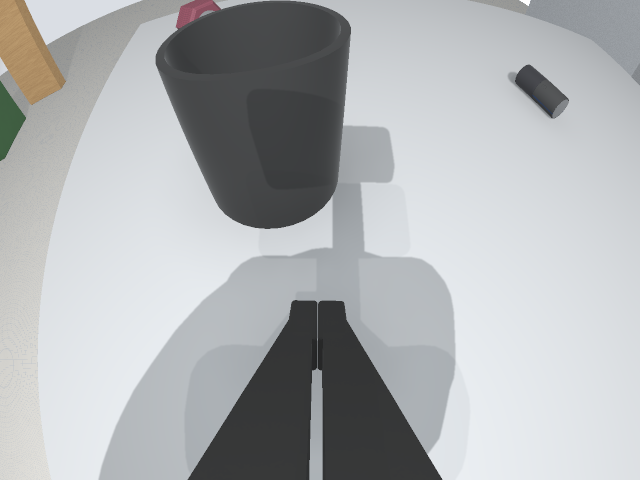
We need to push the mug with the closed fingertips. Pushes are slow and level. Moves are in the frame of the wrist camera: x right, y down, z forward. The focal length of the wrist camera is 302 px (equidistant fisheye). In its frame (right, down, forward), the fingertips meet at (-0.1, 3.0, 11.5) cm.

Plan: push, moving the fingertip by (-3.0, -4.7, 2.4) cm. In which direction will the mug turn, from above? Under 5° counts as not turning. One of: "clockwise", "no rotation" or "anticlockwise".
clockwise

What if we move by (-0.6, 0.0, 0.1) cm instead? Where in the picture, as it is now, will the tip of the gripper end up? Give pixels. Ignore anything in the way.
(302, 315)

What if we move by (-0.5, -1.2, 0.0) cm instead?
(305, 286)

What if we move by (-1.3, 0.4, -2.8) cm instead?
(274, 349)

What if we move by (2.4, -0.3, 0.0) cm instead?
(379, 306)
